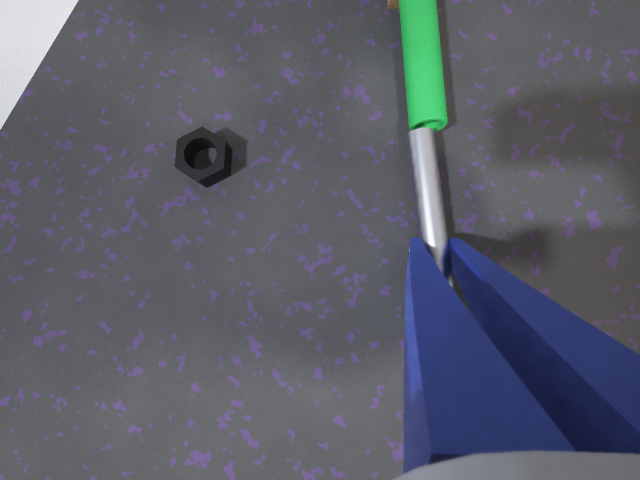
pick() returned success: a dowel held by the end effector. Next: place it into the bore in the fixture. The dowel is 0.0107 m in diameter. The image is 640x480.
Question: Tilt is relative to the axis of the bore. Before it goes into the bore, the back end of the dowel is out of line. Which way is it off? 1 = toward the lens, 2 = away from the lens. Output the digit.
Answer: 2

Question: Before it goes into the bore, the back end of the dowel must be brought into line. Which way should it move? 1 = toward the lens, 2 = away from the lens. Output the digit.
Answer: 1

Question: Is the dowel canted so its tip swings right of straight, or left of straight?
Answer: Left

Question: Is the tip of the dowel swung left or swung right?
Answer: It's swung left.

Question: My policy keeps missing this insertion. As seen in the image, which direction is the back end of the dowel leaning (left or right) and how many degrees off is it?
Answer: Right, 2 degrees

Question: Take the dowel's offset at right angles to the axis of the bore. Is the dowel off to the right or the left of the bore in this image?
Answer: The left

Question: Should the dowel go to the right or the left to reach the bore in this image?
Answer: The right

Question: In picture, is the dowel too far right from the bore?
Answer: No
